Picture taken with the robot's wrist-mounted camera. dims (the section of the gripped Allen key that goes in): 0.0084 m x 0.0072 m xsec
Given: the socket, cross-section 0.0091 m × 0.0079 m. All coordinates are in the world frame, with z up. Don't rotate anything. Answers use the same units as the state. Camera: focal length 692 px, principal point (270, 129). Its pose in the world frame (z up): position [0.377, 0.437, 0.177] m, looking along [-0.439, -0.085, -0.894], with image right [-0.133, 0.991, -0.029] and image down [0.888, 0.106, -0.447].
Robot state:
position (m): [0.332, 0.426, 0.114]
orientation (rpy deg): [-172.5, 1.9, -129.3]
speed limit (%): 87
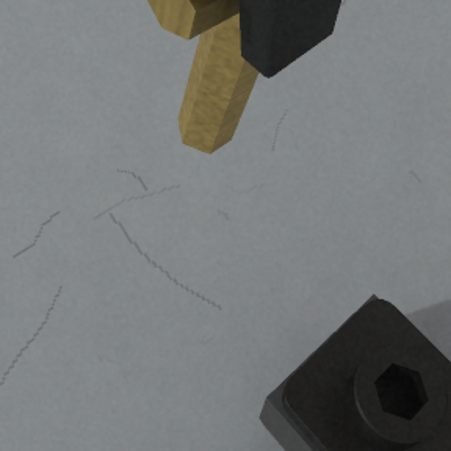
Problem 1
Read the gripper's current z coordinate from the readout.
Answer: 0.114
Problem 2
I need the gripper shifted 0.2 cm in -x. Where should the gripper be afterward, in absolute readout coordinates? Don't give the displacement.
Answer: [0.330, 0.426, 0.114]
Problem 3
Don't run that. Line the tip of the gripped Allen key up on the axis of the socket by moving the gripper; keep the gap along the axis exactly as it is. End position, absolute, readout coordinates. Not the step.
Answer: [0.357, 0.463, 0.113]
